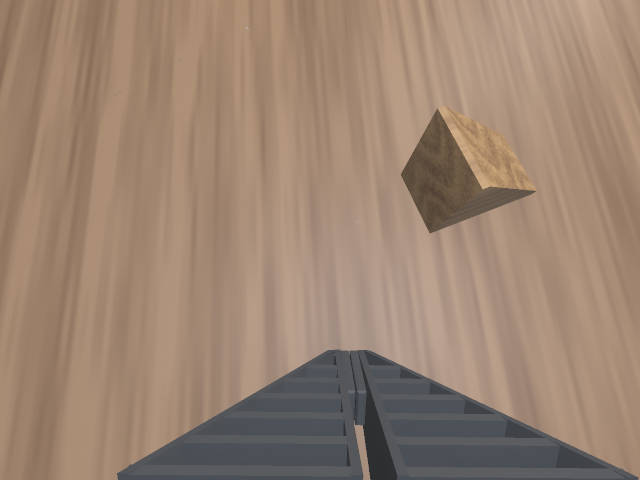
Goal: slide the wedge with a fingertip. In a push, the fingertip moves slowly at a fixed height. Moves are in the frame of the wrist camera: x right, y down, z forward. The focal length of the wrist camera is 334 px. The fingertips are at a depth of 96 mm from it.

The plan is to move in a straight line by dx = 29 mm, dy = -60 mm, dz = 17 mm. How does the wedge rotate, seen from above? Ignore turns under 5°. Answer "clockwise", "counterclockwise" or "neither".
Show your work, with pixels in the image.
The push goes from [348, 364] to [428, 168].
In the image, it goes mostly up.
The center of mass is at [467, 173]. Projected to the push's height, it's at [461, 179].
The push's line passes left of the center of mass.
Pushing up, left of the center of mass, turns it clockwise.
Answer: clockwise

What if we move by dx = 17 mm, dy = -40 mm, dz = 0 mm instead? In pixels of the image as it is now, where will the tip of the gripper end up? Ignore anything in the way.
[405, 224]
